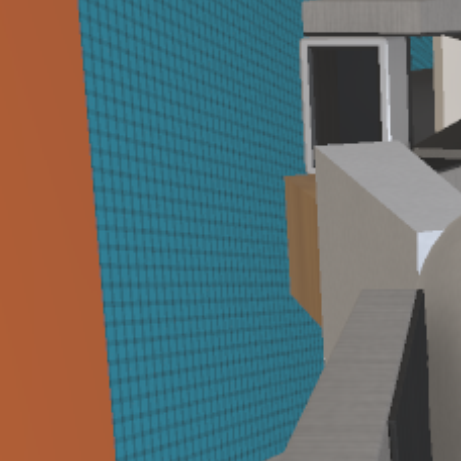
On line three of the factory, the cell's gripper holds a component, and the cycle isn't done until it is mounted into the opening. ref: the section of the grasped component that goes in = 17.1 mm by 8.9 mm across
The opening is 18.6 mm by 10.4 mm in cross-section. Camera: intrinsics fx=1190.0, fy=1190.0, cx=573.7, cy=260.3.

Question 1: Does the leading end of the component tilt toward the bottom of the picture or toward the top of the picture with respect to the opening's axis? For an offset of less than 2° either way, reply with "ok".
Up

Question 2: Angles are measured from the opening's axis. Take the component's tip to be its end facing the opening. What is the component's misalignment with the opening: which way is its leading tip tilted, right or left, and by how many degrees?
Left, 26 degrees

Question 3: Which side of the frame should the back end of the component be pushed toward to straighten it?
Left

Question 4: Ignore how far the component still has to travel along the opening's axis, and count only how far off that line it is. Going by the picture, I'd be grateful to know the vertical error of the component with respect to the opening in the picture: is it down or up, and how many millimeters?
Down, 15.4 mm

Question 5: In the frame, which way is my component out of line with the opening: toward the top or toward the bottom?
bottom

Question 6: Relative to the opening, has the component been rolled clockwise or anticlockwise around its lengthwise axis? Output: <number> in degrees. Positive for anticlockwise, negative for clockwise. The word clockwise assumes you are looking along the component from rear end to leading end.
0
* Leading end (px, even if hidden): (317, 231)
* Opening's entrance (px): (345, 107)
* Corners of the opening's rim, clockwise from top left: (310, 49), (375, 49), (379, 164), (316, 164)
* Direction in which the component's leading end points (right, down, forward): [-0.45, -0.24, 0.86]

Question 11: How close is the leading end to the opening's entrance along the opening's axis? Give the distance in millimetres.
Can't tell exactly when looking along the axis: about 24 to 45 mm. A look from the side would help.
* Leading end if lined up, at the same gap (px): (310, 123)
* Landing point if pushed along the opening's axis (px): (350, 200)
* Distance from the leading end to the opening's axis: 15.4 mm
